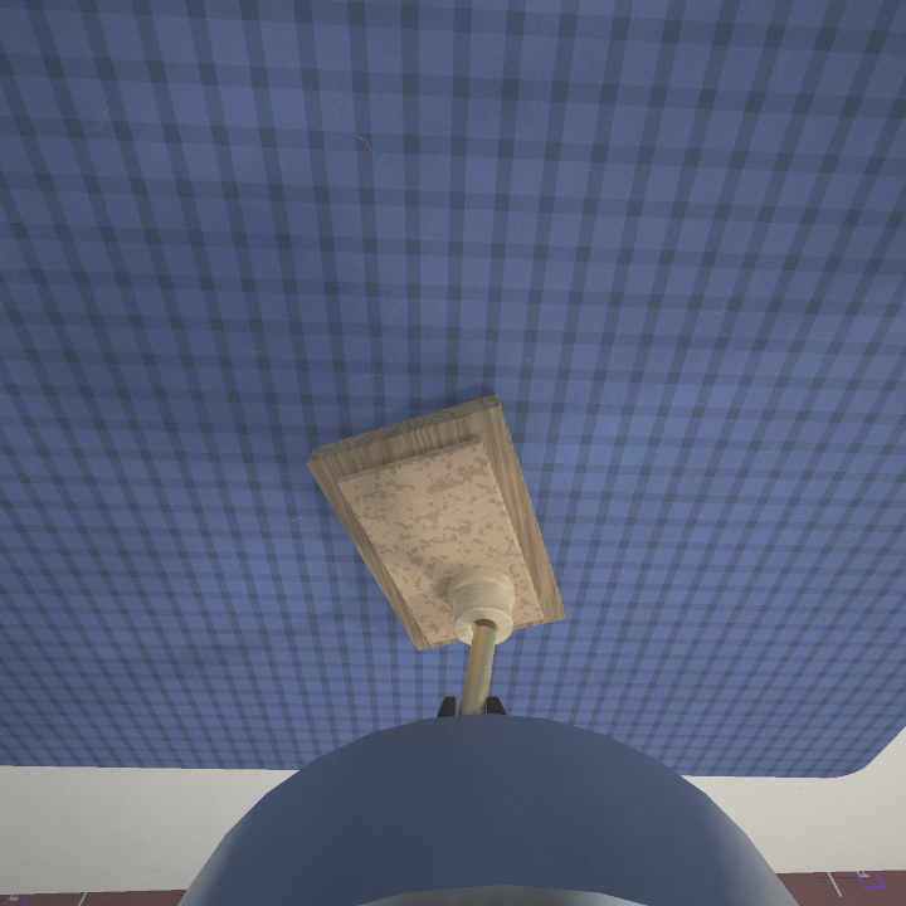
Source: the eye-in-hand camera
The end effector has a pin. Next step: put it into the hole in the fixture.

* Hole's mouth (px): (483, 628)
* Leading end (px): (484, 634)
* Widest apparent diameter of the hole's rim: 25 px
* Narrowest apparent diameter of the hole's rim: 17 px
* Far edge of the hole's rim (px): (483, 636)
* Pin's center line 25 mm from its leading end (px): (473, 704)
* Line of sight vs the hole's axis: 52°
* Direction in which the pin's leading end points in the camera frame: [0.18, -0.45, 0.88]
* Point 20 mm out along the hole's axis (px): (486, 682)
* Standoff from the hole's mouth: 5.5 mm
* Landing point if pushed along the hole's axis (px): (483, 620)
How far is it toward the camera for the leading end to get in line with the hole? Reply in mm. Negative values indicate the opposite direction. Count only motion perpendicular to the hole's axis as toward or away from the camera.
-4.2
